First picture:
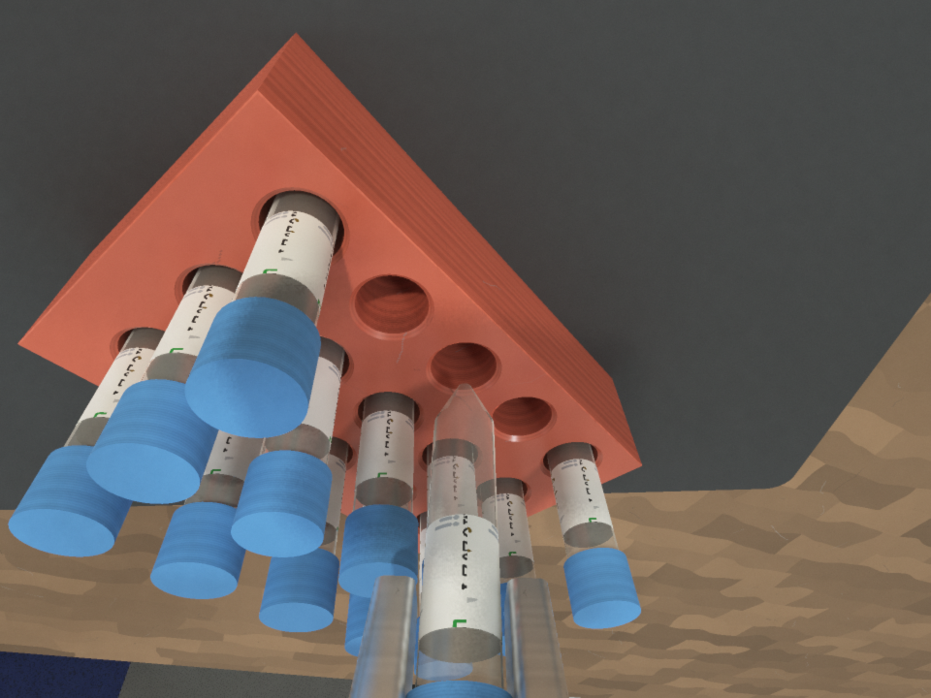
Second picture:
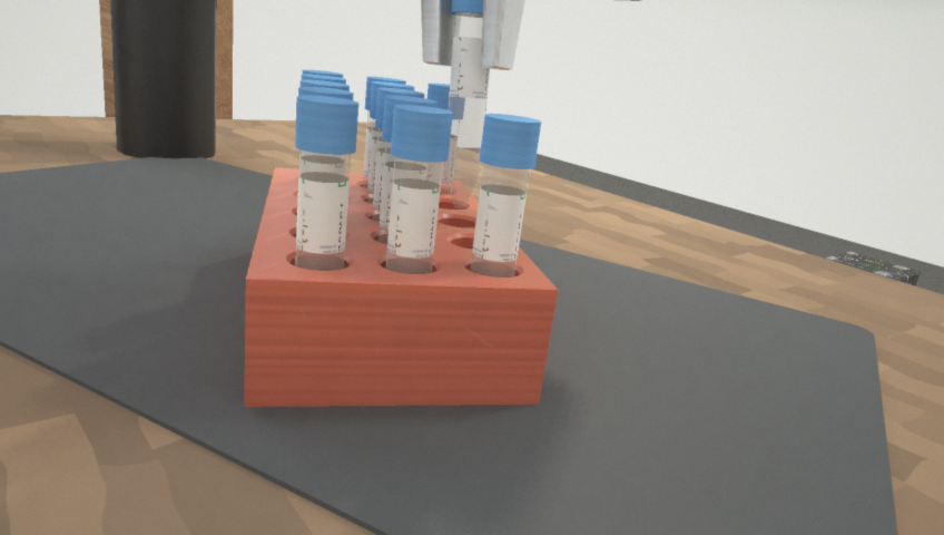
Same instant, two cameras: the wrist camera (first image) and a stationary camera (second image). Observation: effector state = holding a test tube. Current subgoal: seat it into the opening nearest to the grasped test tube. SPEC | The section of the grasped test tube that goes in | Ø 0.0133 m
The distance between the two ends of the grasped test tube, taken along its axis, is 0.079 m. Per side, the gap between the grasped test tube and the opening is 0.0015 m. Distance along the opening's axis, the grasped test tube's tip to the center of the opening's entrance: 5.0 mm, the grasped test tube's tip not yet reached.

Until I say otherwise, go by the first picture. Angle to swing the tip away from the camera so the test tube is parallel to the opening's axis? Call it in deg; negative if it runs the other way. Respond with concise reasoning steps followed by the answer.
If it were straight, the test tube would be seen about 47° from end-on
It's seen about 44° from end-on
Its tail end leans 47 - 44 = 3° toward the camera, so its tip points away from the camera
=> -3
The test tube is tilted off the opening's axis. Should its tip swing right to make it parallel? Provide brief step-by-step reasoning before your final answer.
Tip at [464, 388]
50 mm back along its center line: [461, 592]
If it were straight, that would be at [479, 598]
The difference has a component of 18.1 px left
At about 5.83 px/mm, that's 18.1 / 5.83 = 3.1 mm
Its tail end leans asin(3.1 / 50) = 4° that way, so its tip points right
=> No
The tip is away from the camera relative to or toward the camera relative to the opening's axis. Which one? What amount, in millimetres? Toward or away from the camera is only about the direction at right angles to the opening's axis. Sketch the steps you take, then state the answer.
The first picture: tip at [464, 388], opening at [463, 370]
The second picture: tip at [459, 208], opening at [459, 220]
Let g be the gap along the axis, d the offset away from the first picture's camera, and s the offset to the right in the first picture
s ≈ -0.1 mm
In the first picture it looks 4.3 mm out along the axis: 0.71 g + 0.71 d = 4.3
In the second picture it looks 4.6 mm out along the axis: 0.97 g - 0.23 d - 0.1 s = 4.6
Solving: g = 5.0 mm, d = 1.1 mm
=> Away, 1.1 mm
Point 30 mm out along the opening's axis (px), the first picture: [471, 473]
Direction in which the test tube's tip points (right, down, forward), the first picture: [0.01, -0.64, 0.77]
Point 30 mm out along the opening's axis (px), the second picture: [469, 139]
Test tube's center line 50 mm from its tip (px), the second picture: [470, 65]
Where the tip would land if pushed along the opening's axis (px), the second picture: [458, 221]
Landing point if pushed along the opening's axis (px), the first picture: [463, 373]
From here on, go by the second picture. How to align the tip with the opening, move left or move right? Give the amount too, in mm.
Right, 0.5 mm
